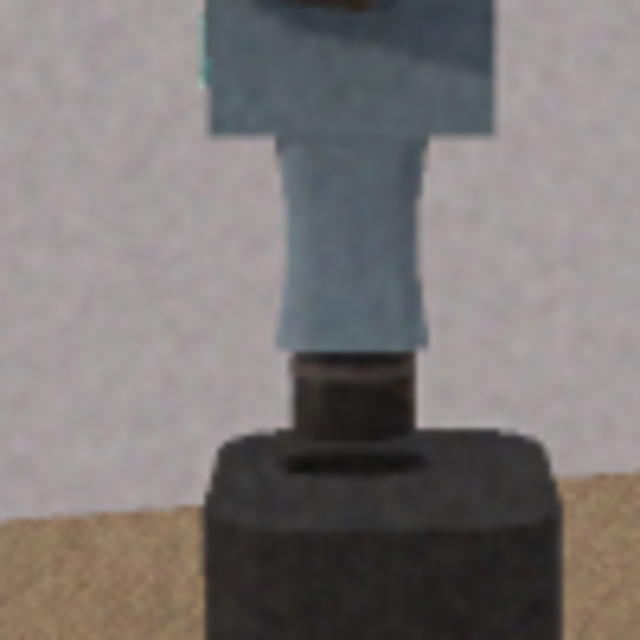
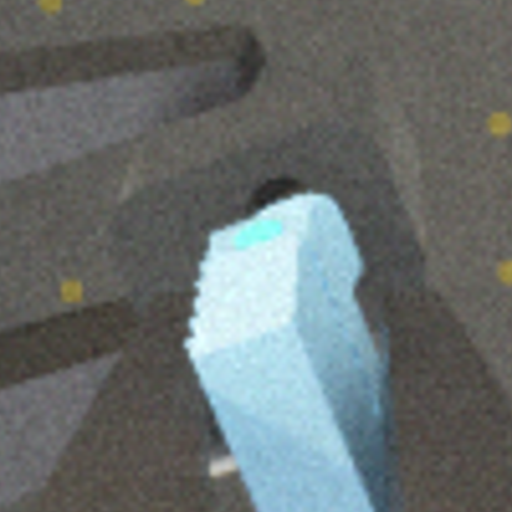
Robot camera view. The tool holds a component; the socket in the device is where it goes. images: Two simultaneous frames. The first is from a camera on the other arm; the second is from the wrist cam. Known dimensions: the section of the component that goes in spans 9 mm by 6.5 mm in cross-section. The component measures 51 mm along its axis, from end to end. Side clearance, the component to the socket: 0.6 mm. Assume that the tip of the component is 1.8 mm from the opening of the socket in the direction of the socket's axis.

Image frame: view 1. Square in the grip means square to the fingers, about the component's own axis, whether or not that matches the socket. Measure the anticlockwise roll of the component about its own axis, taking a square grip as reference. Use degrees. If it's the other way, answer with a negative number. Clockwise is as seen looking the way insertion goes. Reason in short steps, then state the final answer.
Across its tip, its midline runs from (294, 433) to (411, 432)
Square in the fingers, that would run from (298, 428) to (407, 437)
So it's rolled about 21° anticlockwise
Answer: 21
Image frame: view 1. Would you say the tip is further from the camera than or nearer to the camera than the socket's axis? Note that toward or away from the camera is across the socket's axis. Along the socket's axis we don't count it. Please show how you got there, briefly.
View 1: tip at (352, 432), socket at (353, 463)
View 2: tip at (307, 225), socket at (289, 227)
Let g be the gap along the axis, d the offset away from view 1's camera, and s the offset to the right in view 1
s ≈ 0.0 mm
In view 1 it looks 2.2 mm out along the axis: 0.98 g + 0.22 d = 2.2
In view 2 it looks 1.8 mm across the axis (right is positive): 0.88 d + 0.48 s = 1.8
Solving: g = 1.8 mm, d = 2.0 mm
Answer: further
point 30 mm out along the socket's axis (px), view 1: (351, 44)
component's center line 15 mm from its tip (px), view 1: (352, 227)
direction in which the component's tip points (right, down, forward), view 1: [0.00, 1.00, 0.10]
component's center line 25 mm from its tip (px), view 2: (300, 322)
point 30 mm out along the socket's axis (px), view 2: (277, 345)
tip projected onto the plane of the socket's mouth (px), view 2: (307, 220)
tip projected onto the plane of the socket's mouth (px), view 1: (352, 456)
